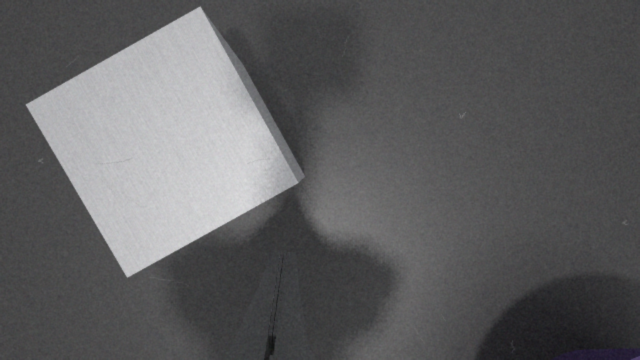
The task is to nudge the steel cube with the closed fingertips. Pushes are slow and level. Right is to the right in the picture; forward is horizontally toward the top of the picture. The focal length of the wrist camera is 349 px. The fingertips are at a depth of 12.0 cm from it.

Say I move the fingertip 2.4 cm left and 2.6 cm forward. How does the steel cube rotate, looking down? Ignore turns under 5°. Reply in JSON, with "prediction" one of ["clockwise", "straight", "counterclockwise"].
{"prediction": "straight"}
